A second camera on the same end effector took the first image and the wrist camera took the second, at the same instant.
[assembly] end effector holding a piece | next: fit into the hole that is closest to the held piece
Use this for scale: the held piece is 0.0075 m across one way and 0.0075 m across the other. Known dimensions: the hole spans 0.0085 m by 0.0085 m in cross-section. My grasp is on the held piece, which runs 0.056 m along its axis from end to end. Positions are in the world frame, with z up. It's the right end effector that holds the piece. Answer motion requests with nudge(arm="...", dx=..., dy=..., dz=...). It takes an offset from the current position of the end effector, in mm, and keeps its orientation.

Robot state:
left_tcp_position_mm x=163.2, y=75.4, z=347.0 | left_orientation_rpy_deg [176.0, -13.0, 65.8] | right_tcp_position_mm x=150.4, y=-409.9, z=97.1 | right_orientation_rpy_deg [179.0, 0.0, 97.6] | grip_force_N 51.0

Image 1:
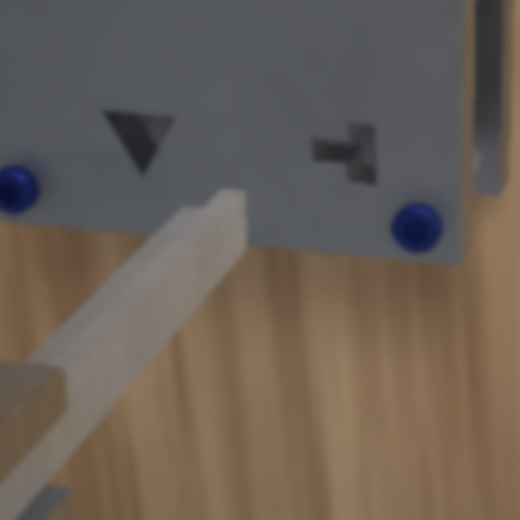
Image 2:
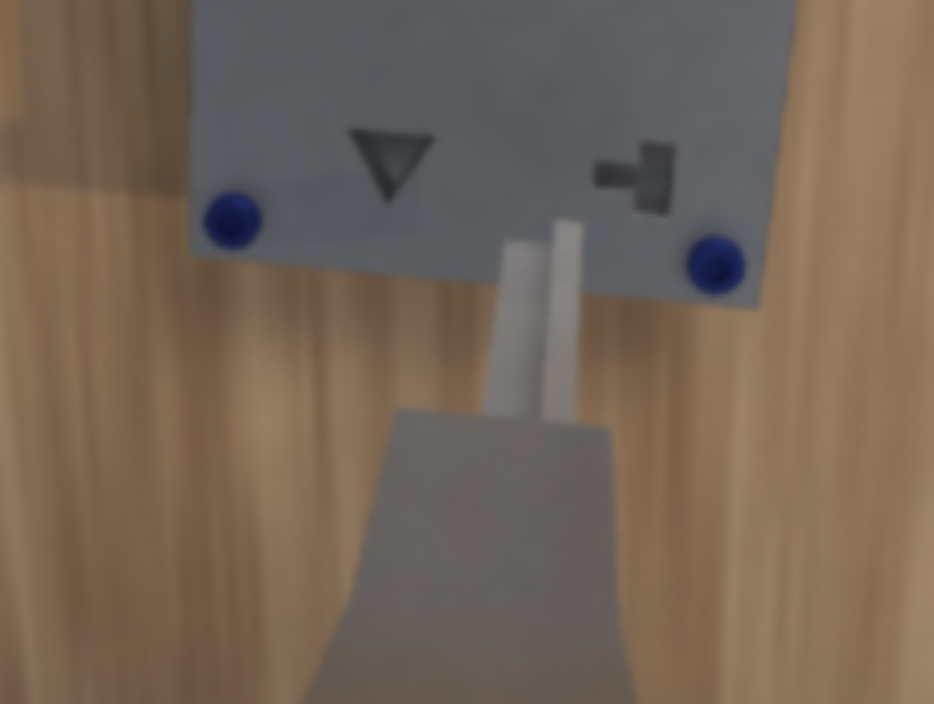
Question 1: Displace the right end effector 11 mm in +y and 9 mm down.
nudge(arm="right", dx=0.0, dy=11.0, dz=-9.0)
